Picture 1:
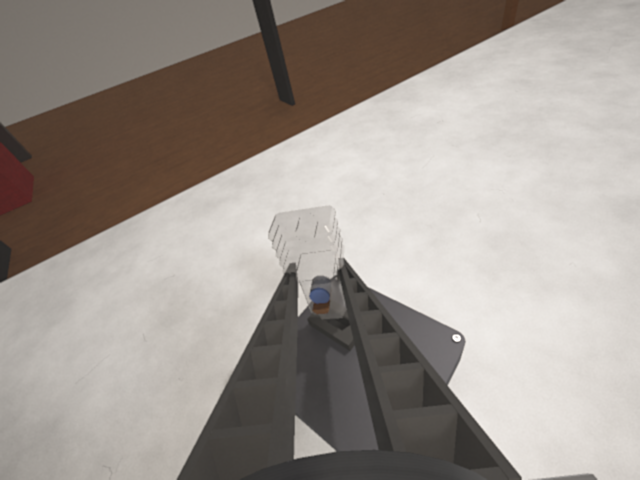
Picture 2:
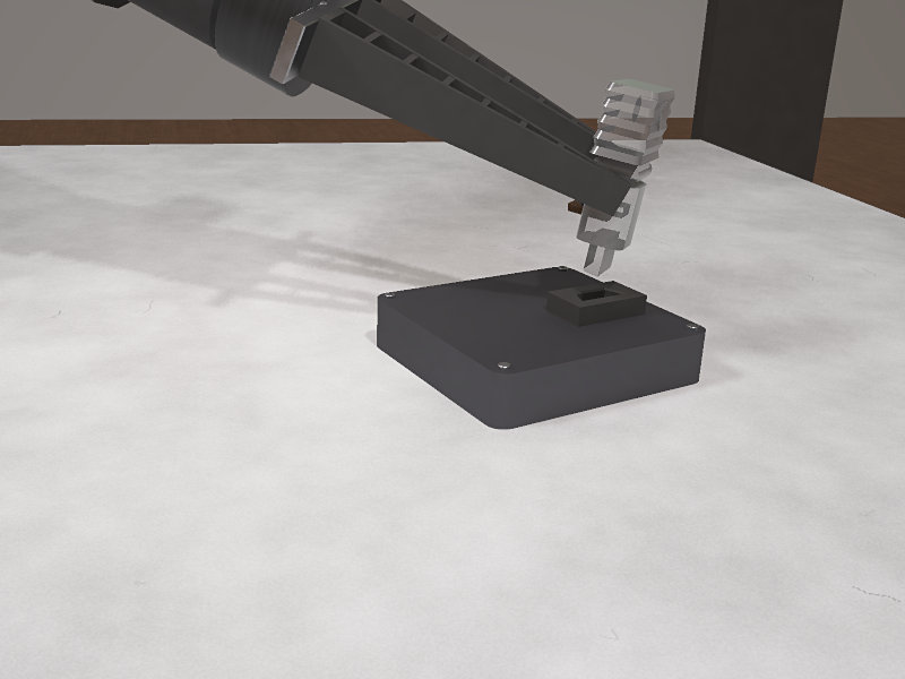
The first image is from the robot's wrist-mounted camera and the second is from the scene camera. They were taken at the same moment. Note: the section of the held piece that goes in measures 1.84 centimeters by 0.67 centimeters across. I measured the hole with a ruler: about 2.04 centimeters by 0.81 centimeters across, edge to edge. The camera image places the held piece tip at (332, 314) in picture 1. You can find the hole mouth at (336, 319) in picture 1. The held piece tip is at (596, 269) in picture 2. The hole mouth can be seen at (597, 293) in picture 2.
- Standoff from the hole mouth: 9 mm
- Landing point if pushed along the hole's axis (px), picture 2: (593, 291)
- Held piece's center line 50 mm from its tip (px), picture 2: (628, 143)
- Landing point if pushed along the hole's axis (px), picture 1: (334, 321)
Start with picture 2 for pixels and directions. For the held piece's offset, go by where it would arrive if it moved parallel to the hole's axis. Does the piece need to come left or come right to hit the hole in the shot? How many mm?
Right, 1 mm
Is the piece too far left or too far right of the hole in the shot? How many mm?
Left, 1 mm
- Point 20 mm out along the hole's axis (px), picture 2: (602, 244)
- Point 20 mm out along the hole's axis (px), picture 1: (331, 301)
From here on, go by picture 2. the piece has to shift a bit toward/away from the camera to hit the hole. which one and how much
toward, 2 mm
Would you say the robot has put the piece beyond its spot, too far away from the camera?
Yes
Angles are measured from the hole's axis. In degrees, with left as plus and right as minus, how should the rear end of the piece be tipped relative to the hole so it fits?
+8.6°
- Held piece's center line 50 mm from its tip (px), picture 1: (311, 253)
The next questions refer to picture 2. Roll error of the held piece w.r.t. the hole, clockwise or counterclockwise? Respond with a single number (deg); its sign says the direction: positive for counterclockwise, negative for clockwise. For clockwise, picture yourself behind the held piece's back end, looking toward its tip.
33.9
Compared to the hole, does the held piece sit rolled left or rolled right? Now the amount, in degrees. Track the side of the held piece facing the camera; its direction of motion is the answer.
Right, 33.9 degrees
